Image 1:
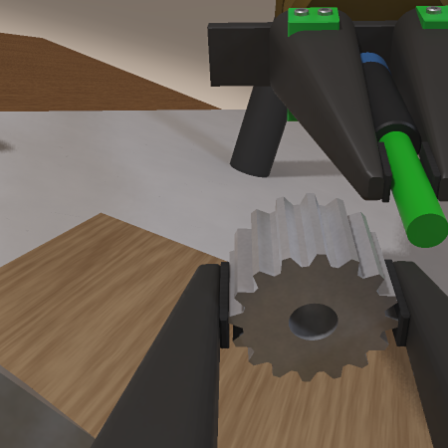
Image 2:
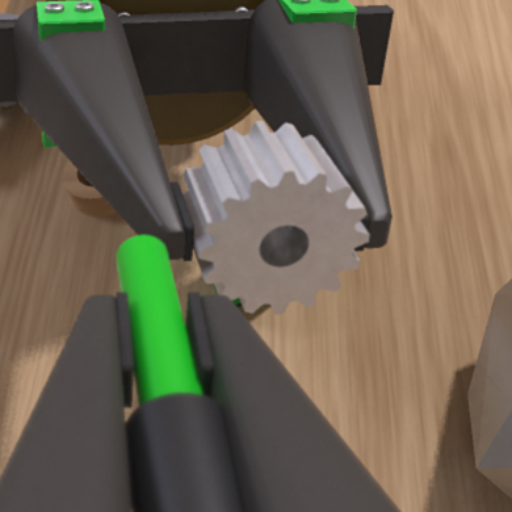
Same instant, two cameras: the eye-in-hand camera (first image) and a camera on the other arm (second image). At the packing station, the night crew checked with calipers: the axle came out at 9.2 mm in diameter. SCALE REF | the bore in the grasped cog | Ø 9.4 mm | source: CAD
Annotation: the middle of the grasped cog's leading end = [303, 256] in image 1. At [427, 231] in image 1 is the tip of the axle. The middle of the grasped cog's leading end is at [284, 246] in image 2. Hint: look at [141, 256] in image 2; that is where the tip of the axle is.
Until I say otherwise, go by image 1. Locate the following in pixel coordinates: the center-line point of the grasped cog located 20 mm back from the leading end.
[313, 320]
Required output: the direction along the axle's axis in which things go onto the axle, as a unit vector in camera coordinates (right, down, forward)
[0.04, -0.51, 0.86]
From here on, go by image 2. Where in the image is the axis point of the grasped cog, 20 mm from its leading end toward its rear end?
[256, 191]
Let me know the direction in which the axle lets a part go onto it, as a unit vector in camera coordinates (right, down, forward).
[0.05, 0.50, -0.87]
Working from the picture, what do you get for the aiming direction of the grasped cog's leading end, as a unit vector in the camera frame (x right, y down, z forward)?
[0.08, 0.49, -0.87]
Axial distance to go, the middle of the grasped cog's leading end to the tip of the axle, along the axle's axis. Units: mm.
5.4 mm
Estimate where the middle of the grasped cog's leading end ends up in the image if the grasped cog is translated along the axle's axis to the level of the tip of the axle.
[292, 263]
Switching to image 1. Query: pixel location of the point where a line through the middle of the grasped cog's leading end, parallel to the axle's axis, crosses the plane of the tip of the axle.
[302, 241]
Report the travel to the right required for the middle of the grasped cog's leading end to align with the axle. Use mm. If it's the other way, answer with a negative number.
27.1
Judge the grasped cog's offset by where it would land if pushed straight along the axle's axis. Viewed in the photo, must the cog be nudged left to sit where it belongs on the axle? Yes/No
No
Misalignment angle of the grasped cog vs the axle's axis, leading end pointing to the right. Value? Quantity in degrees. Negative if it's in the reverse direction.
-1
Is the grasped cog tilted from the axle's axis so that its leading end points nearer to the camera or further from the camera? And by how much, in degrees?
Nearer, 1°
